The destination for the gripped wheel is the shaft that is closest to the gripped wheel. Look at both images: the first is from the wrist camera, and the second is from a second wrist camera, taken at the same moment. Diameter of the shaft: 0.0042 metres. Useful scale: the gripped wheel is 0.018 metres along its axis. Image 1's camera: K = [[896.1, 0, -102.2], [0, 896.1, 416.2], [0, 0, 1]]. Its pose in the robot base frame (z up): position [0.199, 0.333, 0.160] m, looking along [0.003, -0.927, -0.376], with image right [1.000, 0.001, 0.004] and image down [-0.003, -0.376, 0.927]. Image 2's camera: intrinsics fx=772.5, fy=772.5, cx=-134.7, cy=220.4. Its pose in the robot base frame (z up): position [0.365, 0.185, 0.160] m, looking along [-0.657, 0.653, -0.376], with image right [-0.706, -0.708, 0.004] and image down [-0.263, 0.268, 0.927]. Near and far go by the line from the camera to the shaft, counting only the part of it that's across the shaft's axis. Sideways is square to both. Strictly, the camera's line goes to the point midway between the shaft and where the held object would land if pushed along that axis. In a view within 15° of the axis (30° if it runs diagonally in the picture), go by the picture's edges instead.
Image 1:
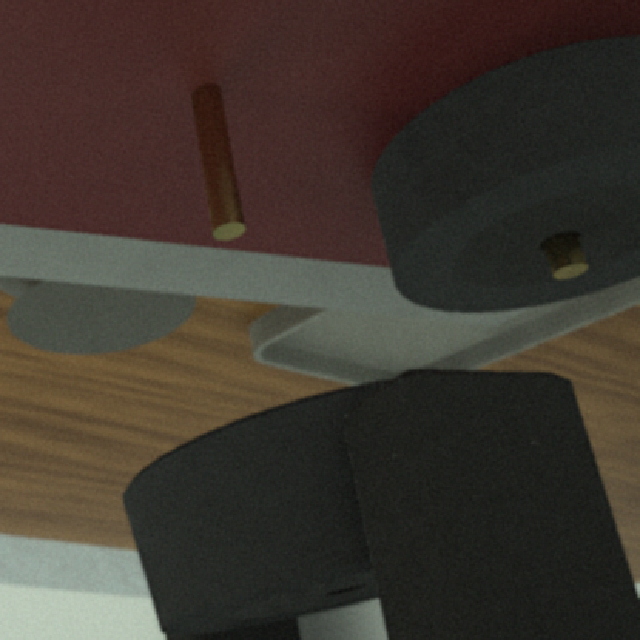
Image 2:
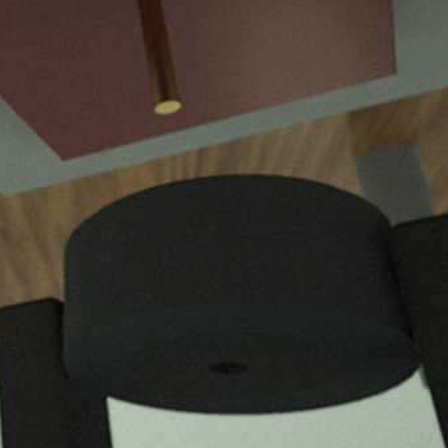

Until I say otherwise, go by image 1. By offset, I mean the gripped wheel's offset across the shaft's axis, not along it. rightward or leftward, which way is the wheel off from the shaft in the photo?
rightward
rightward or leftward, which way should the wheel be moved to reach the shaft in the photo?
leftward
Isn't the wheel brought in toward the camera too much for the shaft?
No
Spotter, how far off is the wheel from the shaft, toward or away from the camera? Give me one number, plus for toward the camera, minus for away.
-7.6 mm
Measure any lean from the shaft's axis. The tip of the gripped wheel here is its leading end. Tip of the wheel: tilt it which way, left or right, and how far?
10° to the right
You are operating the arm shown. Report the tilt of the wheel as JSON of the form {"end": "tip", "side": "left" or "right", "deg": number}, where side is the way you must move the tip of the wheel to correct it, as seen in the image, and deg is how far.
{"end": "tip", "side": "right", "deg": 10}
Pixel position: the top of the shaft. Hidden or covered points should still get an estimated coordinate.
[229, 231]
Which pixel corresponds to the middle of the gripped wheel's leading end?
[291, 451]
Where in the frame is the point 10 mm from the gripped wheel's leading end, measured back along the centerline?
[319, 525]
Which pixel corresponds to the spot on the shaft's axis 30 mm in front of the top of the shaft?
[264, 438]
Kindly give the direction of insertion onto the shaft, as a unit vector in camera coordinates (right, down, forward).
[0.00, -0.93, 0.38]
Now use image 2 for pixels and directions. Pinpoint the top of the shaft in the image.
[167, 107]
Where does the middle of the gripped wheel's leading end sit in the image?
[216, 251]
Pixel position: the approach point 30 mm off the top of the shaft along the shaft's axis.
[196, 271]
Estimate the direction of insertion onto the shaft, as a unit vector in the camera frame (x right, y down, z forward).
[0.00, -0.93, 0.38]
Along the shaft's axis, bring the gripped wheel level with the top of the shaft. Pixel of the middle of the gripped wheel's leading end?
[185, 82]
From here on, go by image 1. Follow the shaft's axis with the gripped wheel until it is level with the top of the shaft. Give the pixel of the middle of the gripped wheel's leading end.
[256, 254]
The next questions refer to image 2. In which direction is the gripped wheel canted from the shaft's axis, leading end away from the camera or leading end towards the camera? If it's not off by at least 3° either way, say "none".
Away
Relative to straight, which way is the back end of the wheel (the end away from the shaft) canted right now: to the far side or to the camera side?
Camera side
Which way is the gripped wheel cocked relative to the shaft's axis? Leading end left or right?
Right
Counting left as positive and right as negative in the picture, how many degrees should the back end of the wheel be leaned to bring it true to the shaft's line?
-4°
